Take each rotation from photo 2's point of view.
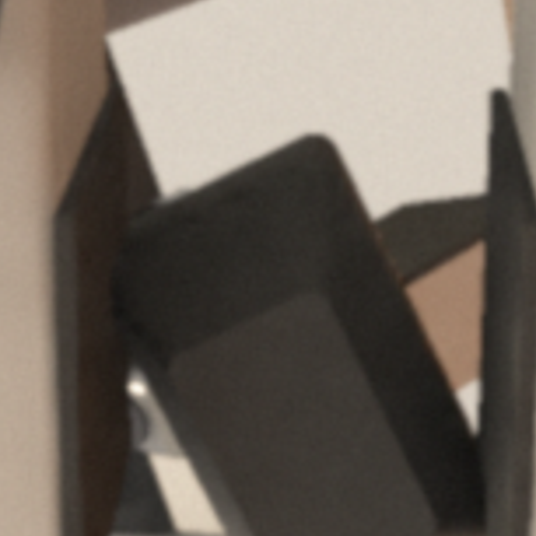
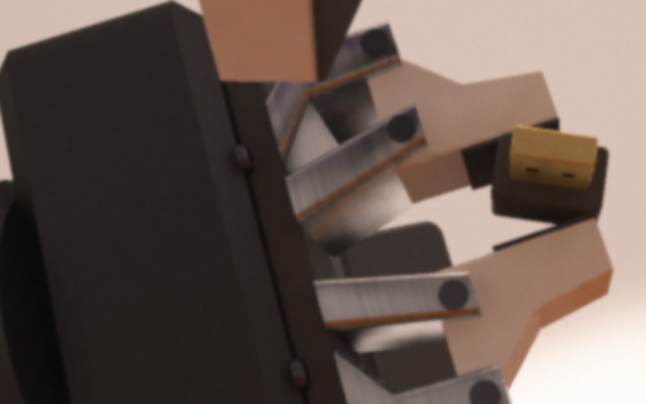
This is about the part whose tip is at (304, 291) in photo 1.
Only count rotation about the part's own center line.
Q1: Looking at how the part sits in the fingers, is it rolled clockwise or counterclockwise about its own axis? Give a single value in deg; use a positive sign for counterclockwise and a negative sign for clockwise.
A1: -26.8
